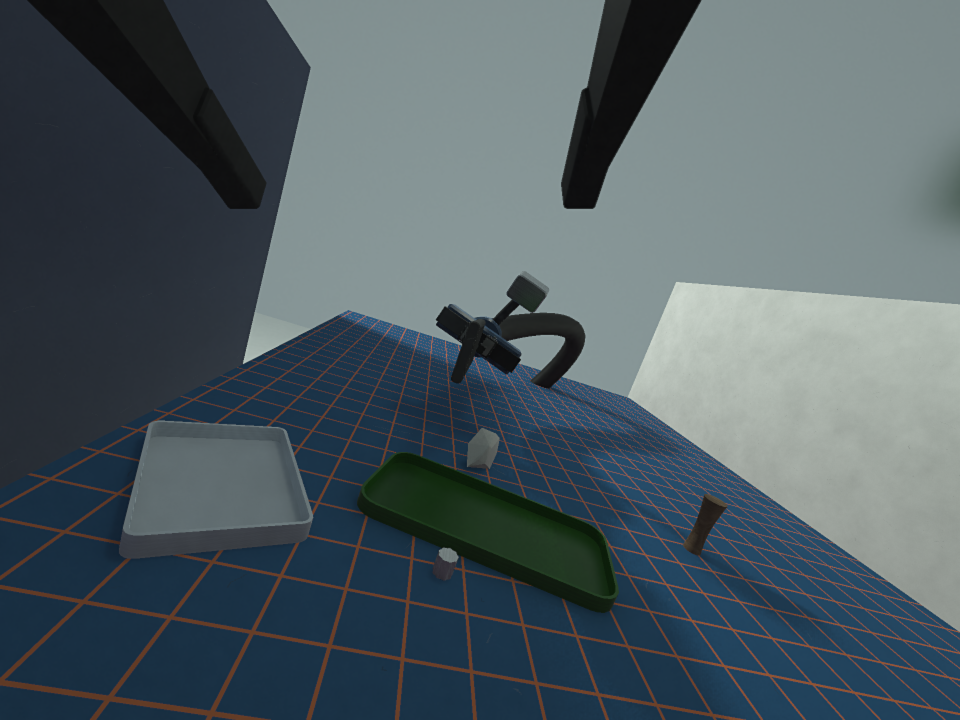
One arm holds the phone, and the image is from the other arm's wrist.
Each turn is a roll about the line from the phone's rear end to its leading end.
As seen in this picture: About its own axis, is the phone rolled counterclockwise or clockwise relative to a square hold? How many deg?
16° counterclockwise

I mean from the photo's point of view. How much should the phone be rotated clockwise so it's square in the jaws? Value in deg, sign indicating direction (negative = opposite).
16

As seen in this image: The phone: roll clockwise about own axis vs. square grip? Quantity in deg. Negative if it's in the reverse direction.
-16
